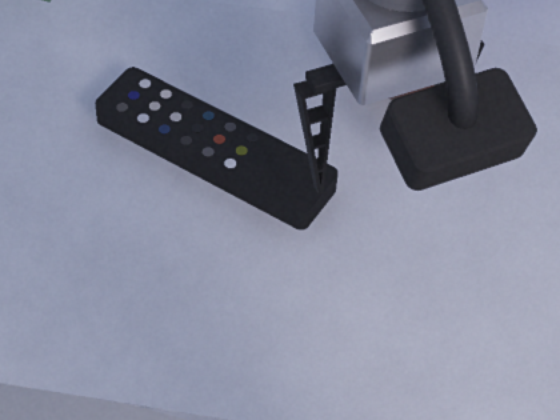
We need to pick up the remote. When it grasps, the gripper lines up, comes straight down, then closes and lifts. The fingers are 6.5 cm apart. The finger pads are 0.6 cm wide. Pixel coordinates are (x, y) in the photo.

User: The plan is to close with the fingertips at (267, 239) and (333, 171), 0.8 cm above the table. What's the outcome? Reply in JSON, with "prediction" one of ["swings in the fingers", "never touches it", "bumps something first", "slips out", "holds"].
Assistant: {"prediction": "holds"}
